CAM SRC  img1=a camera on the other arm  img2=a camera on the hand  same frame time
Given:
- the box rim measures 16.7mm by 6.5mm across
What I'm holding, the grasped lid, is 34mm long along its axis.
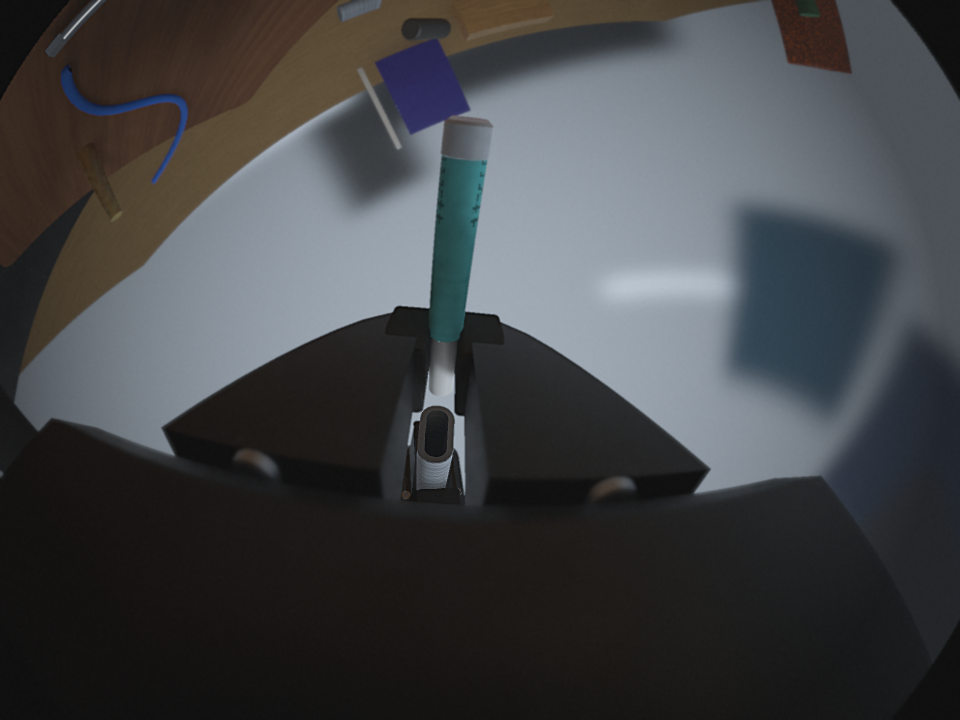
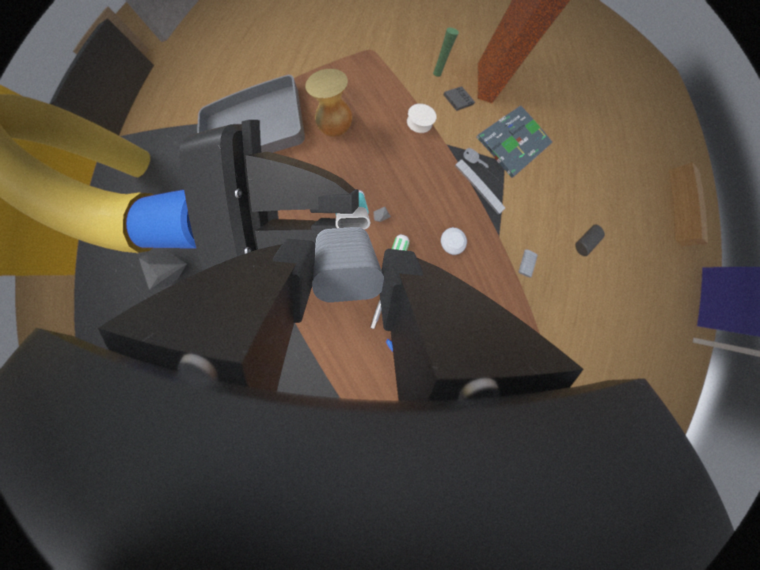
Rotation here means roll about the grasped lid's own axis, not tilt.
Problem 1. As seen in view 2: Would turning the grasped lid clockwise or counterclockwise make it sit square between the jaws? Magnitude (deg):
7.5° clockwise

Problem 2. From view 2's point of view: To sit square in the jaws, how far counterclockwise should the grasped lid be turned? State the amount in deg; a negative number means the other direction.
-7.5

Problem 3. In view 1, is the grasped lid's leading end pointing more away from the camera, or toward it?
toward

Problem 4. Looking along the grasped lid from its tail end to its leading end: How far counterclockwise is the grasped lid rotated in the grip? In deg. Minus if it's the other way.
7.5

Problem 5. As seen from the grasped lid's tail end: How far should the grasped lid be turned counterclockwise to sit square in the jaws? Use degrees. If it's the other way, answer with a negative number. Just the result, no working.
-7.5

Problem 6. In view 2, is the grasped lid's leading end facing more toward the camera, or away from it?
away
